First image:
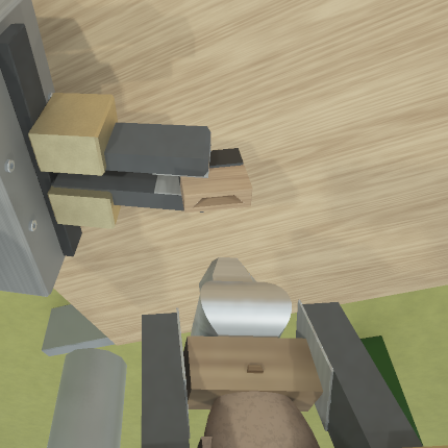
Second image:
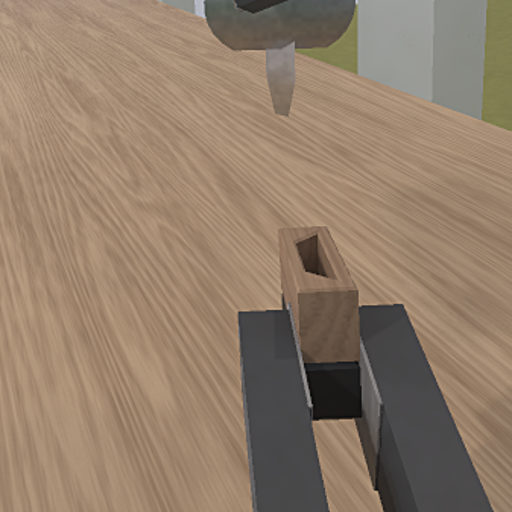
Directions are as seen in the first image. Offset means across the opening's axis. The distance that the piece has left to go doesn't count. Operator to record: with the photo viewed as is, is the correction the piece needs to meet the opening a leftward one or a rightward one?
Rightward
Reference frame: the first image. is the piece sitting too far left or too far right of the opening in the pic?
too far left
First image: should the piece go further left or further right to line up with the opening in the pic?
further right
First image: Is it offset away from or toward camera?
Toward
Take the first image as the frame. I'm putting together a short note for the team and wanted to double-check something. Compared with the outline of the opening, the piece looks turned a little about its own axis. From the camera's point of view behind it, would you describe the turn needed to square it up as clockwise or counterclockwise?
Counterclockwise
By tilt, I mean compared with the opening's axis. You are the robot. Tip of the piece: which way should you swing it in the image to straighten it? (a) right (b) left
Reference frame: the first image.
b
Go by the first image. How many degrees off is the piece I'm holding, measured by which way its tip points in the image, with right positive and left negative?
3.0°
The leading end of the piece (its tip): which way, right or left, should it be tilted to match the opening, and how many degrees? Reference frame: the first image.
Left, 3.0°
